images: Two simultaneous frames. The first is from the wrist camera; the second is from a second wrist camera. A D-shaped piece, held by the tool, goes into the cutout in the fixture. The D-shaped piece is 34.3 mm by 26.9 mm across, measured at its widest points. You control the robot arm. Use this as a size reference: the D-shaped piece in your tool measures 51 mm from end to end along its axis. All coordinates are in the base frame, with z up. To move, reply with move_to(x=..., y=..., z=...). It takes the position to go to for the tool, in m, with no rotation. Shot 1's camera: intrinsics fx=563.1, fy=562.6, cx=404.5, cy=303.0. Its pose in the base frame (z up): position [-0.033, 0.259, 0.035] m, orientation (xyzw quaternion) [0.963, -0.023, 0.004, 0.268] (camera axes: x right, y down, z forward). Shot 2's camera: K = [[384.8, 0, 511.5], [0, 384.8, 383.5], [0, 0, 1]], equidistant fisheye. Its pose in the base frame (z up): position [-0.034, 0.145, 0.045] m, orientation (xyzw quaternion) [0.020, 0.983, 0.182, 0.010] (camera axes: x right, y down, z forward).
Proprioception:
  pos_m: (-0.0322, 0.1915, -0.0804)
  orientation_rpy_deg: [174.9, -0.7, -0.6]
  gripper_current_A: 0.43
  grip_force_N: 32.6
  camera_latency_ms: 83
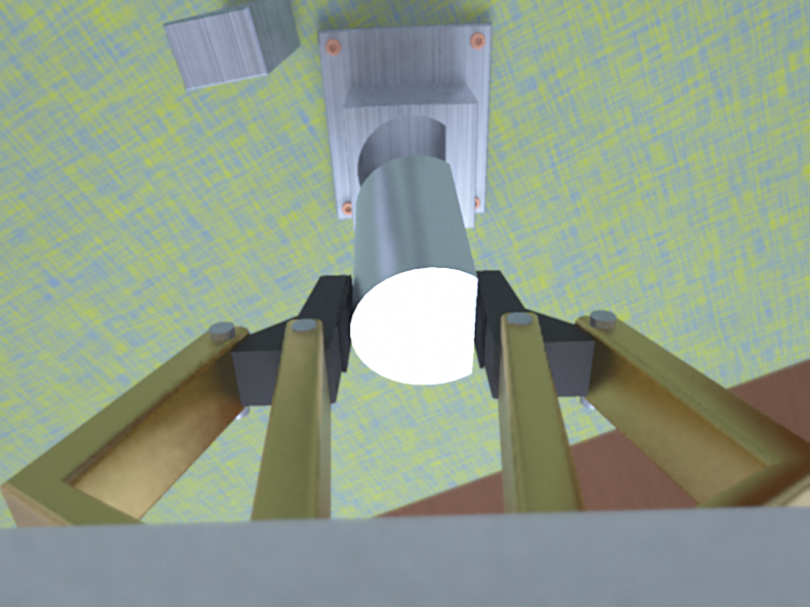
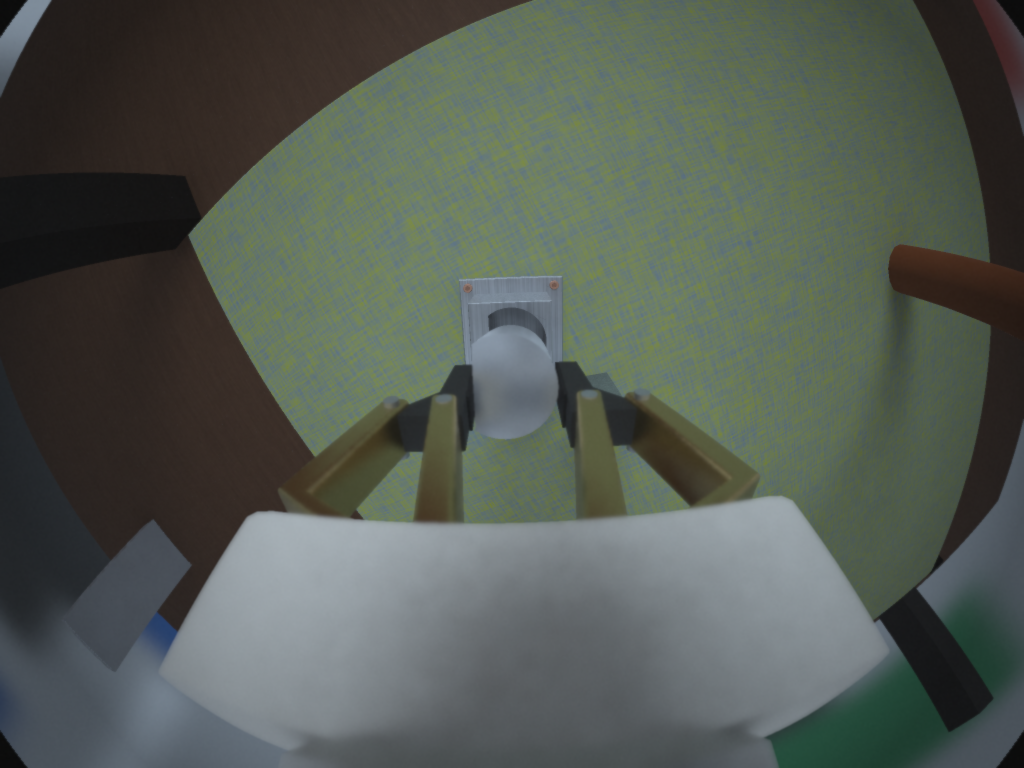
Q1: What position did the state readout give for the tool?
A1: (-0.0322, 0.1915, -0.0804)
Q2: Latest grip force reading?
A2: 32.6 N
